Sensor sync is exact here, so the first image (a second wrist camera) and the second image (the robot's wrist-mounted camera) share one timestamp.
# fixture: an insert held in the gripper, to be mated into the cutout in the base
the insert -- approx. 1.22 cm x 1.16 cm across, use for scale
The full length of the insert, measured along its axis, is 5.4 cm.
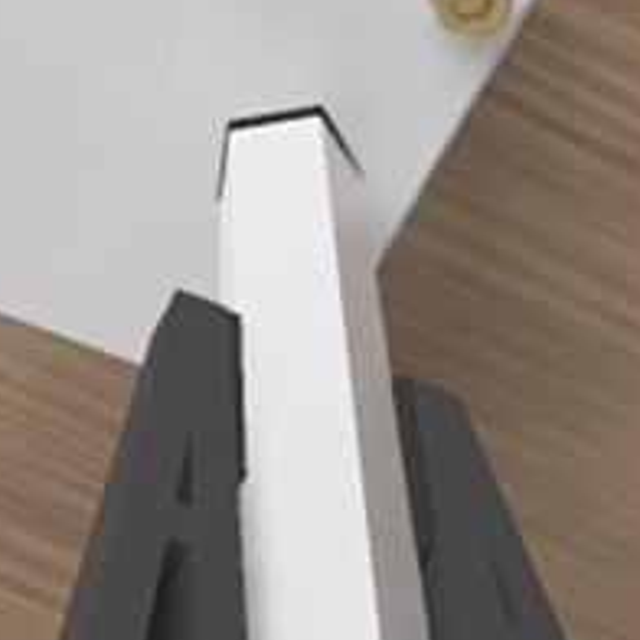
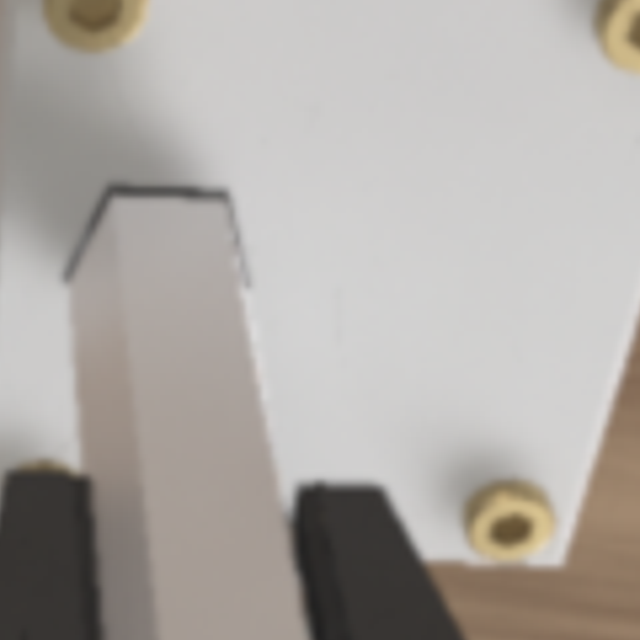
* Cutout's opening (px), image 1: (286, 167)
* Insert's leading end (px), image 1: (286, 176)
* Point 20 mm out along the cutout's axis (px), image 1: (298, 317)
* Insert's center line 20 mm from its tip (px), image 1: (298, 328)
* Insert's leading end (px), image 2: (160, 264)
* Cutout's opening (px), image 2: (158, 257)
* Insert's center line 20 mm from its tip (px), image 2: (183, 444)
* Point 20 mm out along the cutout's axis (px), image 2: (181, 435)
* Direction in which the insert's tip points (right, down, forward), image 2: [0.04, -0.64, 0.77]
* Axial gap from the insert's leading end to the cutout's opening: 1 mm
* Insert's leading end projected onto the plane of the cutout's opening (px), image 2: (159, 255)
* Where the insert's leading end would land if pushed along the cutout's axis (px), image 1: (285, 169)
